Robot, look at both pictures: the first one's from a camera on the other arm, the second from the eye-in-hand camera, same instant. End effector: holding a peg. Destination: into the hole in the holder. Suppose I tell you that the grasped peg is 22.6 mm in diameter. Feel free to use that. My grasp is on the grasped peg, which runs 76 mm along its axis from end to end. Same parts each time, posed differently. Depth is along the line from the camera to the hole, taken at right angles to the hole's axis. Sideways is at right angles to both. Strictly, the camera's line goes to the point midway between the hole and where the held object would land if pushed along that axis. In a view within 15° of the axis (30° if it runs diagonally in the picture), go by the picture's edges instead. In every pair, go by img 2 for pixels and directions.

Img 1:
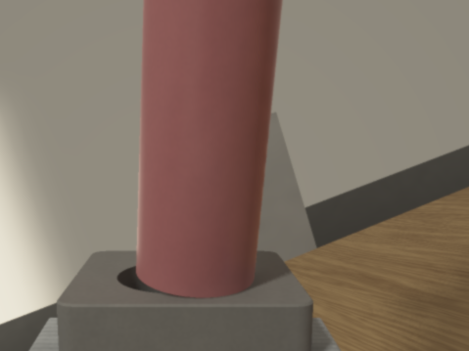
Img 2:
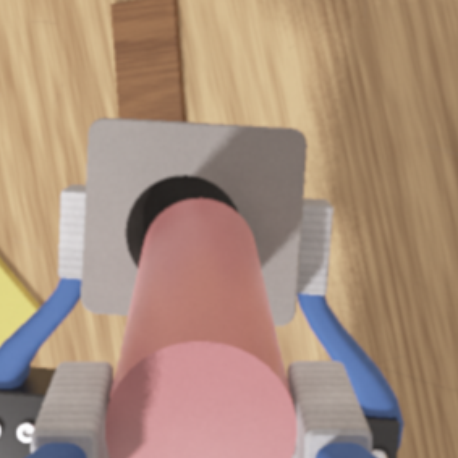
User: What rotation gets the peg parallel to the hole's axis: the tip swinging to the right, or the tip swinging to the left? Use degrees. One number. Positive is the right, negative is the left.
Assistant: +3

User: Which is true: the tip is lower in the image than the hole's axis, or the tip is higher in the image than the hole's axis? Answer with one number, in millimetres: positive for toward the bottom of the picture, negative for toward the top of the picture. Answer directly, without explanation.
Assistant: +3.8

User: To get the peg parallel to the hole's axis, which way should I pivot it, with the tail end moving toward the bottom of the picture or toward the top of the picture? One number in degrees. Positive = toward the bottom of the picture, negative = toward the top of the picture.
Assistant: -8
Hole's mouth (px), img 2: (183, 233)

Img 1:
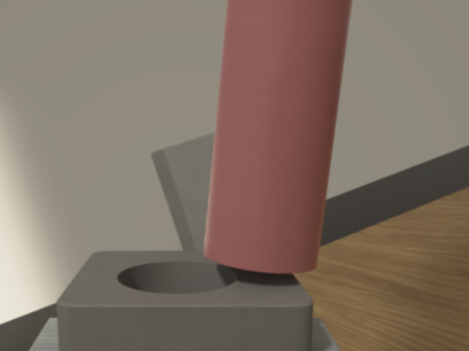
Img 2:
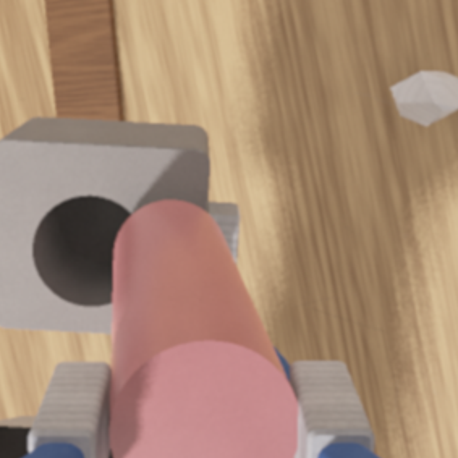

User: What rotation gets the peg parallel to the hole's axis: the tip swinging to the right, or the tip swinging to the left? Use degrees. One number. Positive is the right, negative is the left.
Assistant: +5

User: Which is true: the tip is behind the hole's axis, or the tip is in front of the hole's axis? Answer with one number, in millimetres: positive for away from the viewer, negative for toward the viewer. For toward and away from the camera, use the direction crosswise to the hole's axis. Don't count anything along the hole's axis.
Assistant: -4.9

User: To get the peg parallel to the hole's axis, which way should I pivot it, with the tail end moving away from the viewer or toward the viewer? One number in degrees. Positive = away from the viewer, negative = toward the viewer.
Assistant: +2
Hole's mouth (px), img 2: (90, 251)

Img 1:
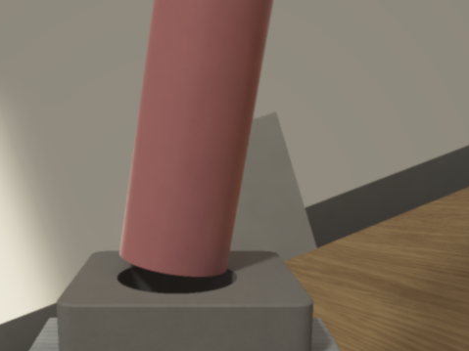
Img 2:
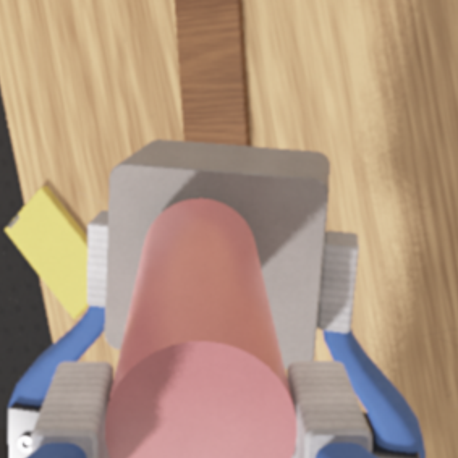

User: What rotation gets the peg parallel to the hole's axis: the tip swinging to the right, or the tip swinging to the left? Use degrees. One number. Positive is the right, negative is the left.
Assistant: +8

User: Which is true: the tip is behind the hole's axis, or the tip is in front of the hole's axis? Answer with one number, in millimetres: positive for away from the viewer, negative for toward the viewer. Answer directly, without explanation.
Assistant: -4.9
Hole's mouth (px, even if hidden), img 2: (203, 278)

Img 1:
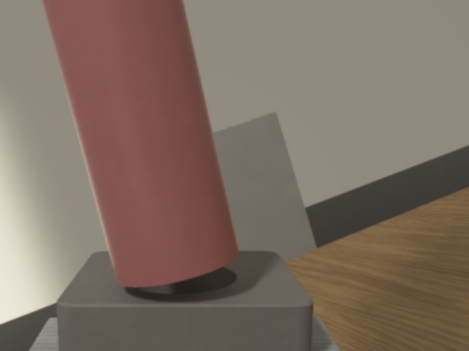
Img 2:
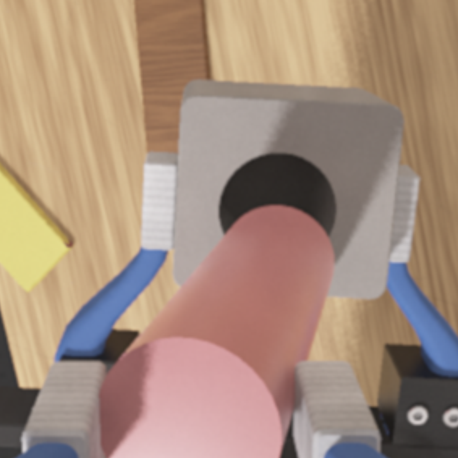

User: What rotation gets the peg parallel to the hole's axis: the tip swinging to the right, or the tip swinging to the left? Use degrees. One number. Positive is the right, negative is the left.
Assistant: -12

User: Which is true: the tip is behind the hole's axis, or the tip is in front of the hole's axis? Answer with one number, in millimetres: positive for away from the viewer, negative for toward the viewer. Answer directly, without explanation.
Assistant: +8.6

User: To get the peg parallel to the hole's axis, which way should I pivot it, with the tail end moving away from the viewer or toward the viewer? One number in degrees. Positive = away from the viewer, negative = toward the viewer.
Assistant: +5
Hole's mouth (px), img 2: (277, 210)

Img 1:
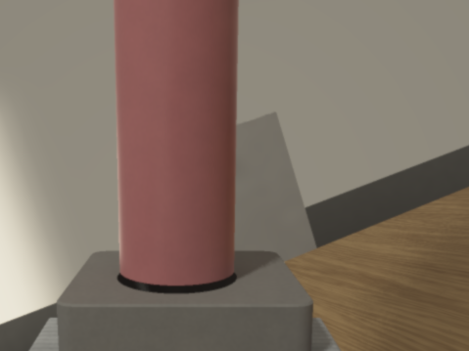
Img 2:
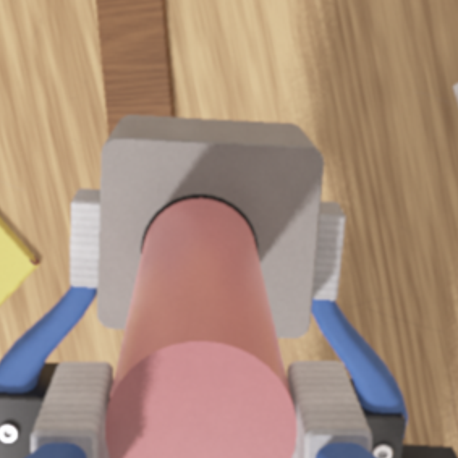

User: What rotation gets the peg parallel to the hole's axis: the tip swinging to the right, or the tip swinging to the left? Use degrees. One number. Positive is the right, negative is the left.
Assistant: 0

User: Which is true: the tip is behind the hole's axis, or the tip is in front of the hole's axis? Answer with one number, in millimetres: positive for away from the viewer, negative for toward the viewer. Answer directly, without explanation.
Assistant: 0.0

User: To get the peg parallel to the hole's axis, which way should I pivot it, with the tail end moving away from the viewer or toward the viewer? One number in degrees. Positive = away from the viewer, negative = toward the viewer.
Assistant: 0
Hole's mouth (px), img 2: (199, 251)
